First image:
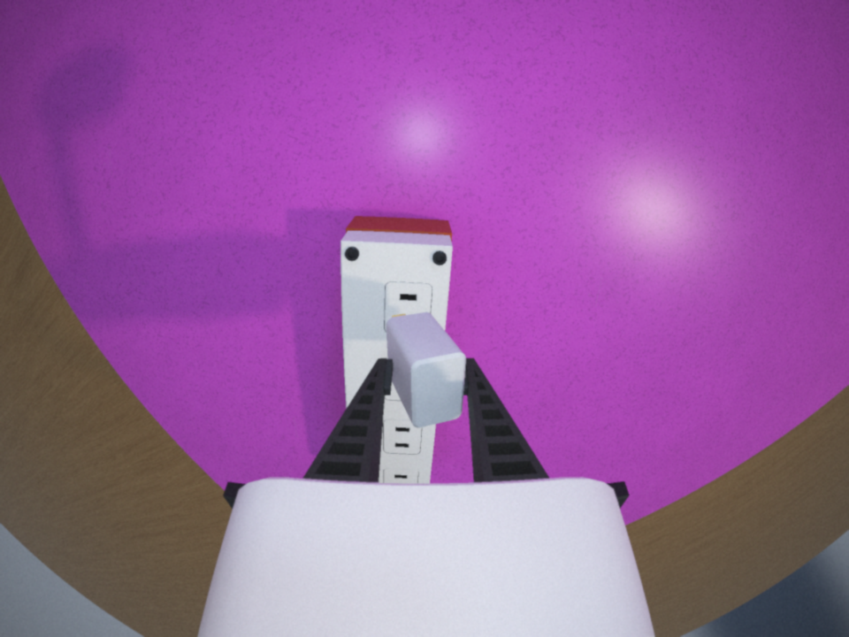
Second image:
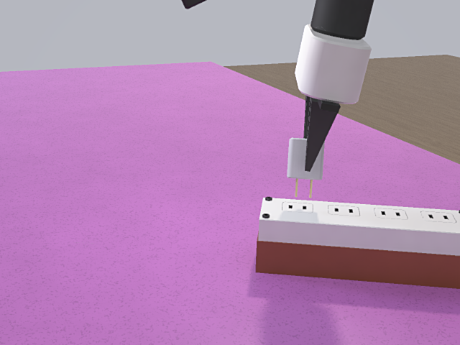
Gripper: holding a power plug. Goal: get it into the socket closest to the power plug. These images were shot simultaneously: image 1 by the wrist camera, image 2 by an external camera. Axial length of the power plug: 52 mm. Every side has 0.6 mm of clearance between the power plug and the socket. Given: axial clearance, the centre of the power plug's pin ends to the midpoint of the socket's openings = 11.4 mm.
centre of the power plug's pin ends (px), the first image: (398,327)
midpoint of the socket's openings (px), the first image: (407,309)
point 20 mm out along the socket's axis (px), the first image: (406,328)
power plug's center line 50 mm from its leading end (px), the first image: (437,391)
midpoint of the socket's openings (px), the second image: (297,207)
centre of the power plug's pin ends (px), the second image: (303,197)
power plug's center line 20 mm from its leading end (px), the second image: (304,174)
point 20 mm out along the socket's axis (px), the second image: (298,186)
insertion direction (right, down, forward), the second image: [-0.02, 0.94, 0.34]
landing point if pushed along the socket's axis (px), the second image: (302,209)
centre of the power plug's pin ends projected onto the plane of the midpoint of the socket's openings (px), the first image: (399,317)
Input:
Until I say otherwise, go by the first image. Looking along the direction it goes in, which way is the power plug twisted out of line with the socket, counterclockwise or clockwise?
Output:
It's twisted 4° counterclockwise out of line.
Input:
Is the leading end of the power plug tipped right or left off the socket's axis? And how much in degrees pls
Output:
left, 19 degrees
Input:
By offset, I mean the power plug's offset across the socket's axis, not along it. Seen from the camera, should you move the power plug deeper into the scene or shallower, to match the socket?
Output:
Shallower
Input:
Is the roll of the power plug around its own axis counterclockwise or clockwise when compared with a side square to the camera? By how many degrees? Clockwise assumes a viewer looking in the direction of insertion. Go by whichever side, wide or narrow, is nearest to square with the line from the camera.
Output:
clockwise, 26 degrees
